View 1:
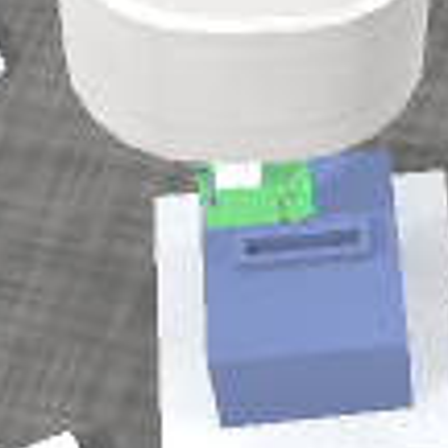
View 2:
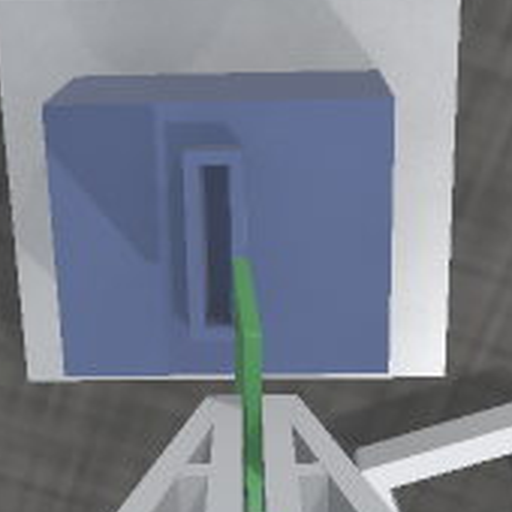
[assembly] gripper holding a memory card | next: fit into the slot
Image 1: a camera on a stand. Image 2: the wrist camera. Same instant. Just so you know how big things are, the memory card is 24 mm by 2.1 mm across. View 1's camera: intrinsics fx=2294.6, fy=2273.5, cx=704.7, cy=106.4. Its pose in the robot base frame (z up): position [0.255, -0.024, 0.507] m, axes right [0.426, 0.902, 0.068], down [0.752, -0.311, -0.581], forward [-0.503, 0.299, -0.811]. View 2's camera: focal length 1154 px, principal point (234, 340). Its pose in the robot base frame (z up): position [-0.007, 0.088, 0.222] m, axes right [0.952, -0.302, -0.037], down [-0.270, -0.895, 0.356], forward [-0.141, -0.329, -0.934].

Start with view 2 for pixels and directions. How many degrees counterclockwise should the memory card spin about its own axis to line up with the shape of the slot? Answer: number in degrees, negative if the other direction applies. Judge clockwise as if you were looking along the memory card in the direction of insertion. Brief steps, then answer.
Across its leading end, its midline runs from (234, 336) to (248, 335)
Matched to the slot, that would run from (234, 336) to (248, 335)
So it's rolled about 0°
=> 0

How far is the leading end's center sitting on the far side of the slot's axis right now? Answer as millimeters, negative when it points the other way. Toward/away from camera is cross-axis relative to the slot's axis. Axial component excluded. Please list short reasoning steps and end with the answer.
View 2: leading end at (241, 336), slot at (215, 248)
View 1: leading end at (260, 220), slot at (302, 240)
Let g be the gap along the axis, d the offset away from view 2's camera, and s the offset to the right in view 2
s ≈ 5.7 mm
In view 2 it looks 11.8 mm out along the axis: 0.29 g + 0.96 d - 0.05 s = 11.8
In view 1 it looks 5.8 mm out along the axis: 0.54 g + 0.18 d - 0.82 s = 5.8
Solving: g = 16.9 mm, d = 7.5 mm
=> 7.5

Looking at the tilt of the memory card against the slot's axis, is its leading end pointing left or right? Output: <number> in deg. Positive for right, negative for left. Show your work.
Leading end at (241, 336)
30 mm back along its center line: (252, 420)
If it were straight, that would be at (233, 422)
The difference has a component of 18.6 px right
At about 8.18 px/mm, that's 18.6 / 8.18 = 2.3 mm
Its rear end leans asin(2.3 / 30) = 4° that way, so its leading end points left
=> -4

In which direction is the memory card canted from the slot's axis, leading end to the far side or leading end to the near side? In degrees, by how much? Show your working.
Leading end at (241, 336)
30 mm back along its center line: (252, 420)
If it were straight, that would be at (233, 422)
The difference has a component of 4.3 px to the near side
At about 7.44 px/mm, that's 4.3 / 7.44 = 0.6 mm
Its rear end leans asin(0.6 / 30) = 1° that way, so its leading end points to the far side
=> 1° to the far side
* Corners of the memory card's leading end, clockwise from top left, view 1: (206, 221), (313, 212), (314, 220), (206, 229)
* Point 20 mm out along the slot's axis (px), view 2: (208, 288)
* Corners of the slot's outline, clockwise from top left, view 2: (198, 167), (226, 166), (231, 326), (204, 326)
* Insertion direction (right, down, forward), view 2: [0.04, -0.36, 0.93]
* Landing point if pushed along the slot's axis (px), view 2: (244, 298)
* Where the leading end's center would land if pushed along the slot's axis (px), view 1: (267, 260)
